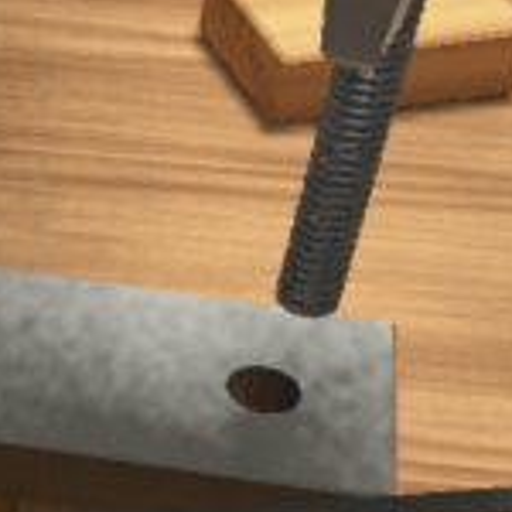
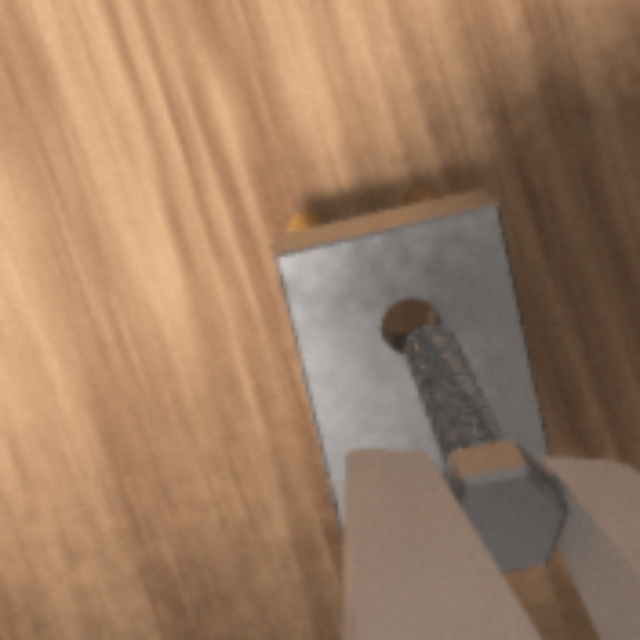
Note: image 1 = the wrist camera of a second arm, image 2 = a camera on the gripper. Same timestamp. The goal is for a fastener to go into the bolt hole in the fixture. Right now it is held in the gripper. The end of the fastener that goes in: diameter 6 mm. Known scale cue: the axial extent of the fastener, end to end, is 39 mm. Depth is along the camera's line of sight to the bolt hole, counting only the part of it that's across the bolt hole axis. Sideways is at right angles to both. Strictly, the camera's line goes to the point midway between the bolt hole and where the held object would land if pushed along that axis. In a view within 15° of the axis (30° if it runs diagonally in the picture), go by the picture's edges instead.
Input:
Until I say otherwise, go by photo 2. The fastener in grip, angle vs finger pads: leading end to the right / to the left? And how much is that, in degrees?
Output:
right, 3 degrees

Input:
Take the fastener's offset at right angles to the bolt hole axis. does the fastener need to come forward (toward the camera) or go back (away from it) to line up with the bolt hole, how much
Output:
back, 1.4 mm

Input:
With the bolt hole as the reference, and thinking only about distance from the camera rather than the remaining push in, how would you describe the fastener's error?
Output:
Closer to the camera than the target

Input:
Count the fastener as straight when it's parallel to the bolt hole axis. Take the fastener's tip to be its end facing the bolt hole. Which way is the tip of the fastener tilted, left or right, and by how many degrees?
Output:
Right, 2 degrees

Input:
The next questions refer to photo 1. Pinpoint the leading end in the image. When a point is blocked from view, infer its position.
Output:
[306, 300]

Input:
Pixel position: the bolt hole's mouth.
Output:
[263, 389]

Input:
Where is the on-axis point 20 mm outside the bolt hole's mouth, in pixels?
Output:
[309, 213]

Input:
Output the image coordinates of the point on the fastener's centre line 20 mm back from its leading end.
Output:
[359, 106]

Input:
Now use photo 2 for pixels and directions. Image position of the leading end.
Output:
[431, 348]

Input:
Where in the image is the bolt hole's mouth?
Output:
[411, 326]

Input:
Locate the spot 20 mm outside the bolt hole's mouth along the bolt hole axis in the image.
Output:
[448, 396]

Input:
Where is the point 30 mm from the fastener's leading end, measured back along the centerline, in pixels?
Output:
[485, 475]

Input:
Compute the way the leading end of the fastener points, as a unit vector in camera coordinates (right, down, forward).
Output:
[0.08, -0.20, 0.98]

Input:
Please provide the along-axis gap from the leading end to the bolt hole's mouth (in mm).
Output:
11.0 mm

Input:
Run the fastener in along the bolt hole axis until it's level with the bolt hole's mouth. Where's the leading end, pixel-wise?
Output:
[411, 313]

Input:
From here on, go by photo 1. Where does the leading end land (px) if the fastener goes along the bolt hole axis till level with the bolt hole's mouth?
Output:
[281, 394]
